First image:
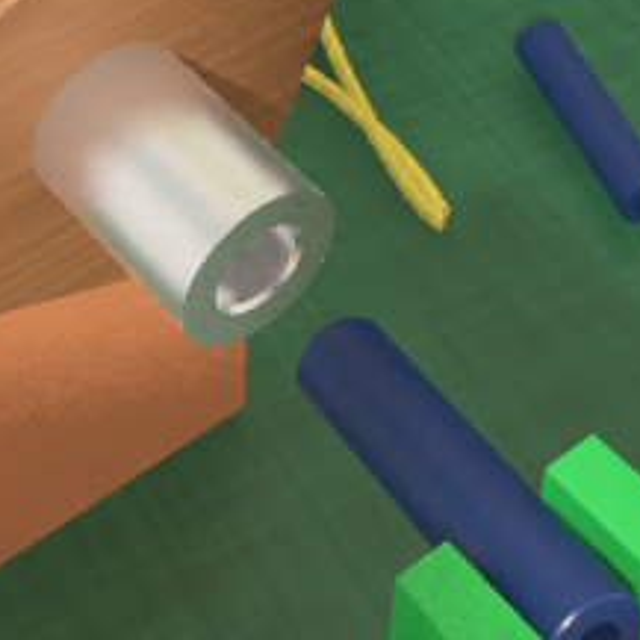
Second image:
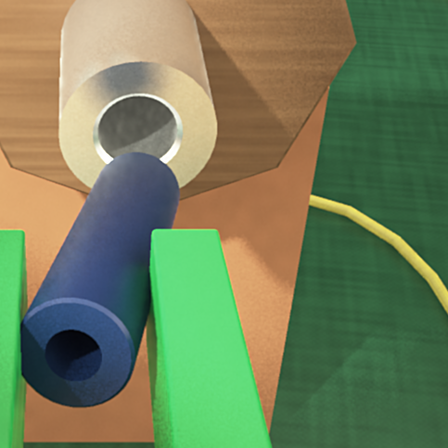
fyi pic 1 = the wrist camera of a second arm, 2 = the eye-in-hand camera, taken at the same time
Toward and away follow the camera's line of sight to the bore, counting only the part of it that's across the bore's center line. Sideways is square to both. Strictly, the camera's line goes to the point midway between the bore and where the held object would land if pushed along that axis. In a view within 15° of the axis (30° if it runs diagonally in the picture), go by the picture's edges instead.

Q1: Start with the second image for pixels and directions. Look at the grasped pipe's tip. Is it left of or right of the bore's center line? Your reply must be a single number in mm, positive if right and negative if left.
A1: -1
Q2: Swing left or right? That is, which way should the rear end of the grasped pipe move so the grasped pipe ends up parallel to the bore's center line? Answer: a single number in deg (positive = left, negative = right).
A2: -8
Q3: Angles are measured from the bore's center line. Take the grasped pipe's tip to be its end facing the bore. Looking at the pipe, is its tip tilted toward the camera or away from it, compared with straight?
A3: away
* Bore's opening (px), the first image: (260, 269)
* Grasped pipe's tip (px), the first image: (341, 360)
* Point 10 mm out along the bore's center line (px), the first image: (309, 318)
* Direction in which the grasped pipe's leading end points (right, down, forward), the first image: [-0.43, -0.38, 0.82]
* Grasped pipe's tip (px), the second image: (137, 193)
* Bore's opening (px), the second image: (137, 134)
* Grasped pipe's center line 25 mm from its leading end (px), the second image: (113, 254)
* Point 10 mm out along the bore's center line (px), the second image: (140, 167)
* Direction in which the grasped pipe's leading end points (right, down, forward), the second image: [0.18, -0.41, 0.89]
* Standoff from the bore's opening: 17 mm
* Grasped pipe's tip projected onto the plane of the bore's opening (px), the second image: (132, 134)
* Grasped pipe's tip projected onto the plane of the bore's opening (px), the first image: (254, 272)
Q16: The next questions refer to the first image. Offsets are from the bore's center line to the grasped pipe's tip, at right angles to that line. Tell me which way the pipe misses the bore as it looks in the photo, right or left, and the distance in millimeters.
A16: Left, 1 millimeter
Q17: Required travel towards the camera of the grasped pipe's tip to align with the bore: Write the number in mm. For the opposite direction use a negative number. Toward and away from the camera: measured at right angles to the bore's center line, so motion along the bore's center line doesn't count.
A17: 0
